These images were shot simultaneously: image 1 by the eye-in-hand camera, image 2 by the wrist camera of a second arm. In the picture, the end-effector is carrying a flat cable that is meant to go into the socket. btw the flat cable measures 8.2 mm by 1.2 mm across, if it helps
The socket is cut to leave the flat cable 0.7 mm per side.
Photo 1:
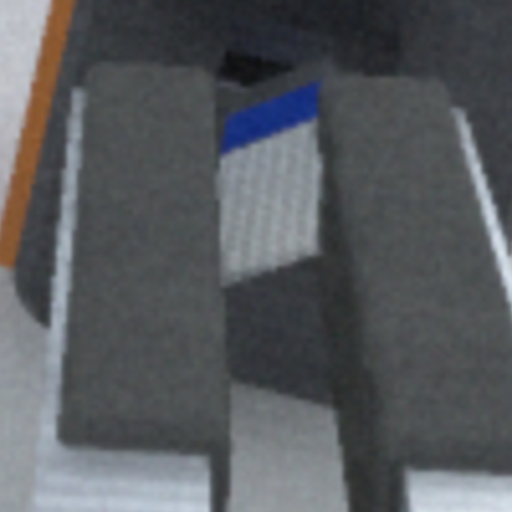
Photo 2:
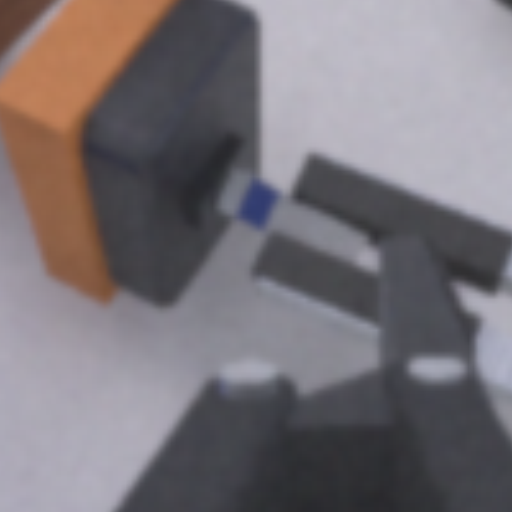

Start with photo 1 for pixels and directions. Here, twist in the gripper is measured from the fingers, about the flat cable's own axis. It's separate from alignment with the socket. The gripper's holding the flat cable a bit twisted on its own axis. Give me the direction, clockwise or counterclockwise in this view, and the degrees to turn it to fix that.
Clockwise, 29°

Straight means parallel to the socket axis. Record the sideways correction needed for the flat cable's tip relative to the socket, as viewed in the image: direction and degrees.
Left, 2°

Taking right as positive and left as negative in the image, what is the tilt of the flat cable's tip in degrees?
2°

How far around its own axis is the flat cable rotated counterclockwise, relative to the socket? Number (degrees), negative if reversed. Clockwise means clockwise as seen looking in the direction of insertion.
39

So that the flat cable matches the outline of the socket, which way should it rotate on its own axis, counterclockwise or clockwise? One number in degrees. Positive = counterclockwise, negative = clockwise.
-39

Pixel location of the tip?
(284, 81)

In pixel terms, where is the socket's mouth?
(282, 82)

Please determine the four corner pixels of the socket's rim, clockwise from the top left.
(225, 52), (348, 83), (340, 112), (217, 81)

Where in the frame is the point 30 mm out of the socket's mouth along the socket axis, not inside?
(273, 298)

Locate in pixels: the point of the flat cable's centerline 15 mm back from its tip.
(271, 172)

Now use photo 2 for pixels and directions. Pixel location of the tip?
(226, 186)

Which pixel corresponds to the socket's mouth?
(225, 186)

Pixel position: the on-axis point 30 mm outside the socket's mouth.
(370, 259)

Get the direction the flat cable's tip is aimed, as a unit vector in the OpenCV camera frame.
[-0.85, -0.47, 0.24]

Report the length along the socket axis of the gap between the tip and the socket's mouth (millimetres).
0

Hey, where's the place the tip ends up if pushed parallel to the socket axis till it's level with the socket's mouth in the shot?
(225, 186)

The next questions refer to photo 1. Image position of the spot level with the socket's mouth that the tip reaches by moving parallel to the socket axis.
(284, 79)

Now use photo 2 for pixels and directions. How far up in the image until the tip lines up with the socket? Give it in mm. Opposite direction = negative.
0
